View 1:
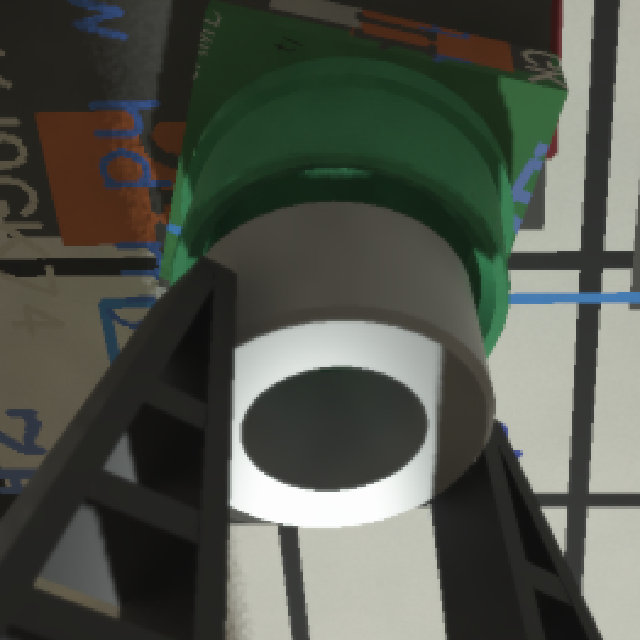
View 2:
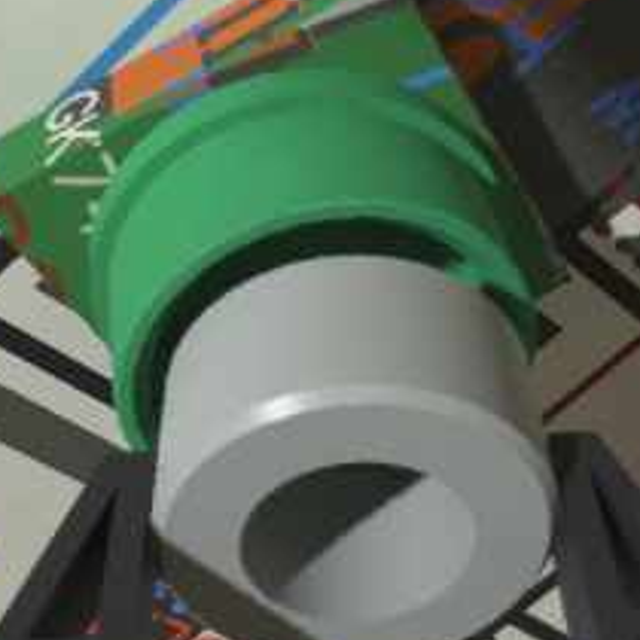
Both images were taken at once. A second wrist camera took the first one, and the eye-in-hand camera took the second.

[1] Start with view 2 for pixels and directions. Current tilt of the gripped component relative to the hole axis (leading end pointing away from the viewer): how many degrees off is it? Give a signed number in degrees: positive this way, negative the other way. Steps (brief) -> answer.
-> Leading end at (349, 398)
10 mm back along its center line: (354, 475)
If it were straight, that would be at (369, 473)
The difference has a component of 1.8 px toward the viewer
At about 7.23 px/mm, that's 1.8 / 7.23 = 0.2 mm
Its rear end leans asin(0.2 / 10) = 1° that way, so its leading end points away from the viewer
Answer: 1
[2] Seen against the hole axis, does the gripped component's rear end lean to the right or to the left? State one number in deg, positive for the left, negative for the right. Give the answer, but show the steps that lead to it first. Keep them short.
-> Leading end at (349, 398)
10 mm back along its center line: (354, 475)
If it were straight, that would be at (369, 473)
The difference has a component of 15.4 px to the left
At about 10.64 px/mm, that's 15.4 / 10.64 = 1.4 mm
Its rear end leans asin(1.4 / 10) = 8° that way, so its leading end points to the right
Answer: 8
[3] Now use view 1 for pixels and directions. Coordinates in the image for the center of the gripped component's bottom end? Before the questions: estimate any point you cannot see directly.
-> (328, 314)
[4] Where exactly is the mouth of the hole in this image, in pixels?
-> (339, 296)
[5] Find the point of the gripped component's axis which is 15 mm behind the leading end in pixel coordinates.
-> (333, 409)
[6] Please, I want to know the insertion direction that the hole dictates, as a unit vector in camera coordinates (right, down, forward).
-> [0.04, -0.43, 0.90]
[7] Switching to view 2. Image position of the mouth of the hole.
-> (333, 376)
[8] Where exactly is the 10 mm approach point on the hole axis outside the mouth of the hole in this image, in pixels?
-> (351, 448)
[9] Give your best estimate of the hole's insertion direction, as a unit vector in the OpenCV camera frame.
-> [-0.22, -0.51, 0.83]
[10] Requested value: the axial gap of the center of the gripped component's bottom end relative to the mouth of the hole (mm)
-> 3.9 mm
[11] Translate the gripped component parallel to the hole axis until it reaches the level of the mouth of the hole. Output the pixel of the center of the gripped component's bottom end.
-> (342, 372)
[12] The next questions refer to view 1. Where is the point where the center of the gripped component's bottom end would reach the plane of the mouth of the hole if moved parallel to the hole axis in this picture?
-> (331, 294)
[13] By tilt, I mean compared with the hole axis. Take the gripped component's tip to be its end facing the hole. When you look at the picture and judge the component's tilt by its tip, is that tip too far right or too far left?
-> The tip is too far left.
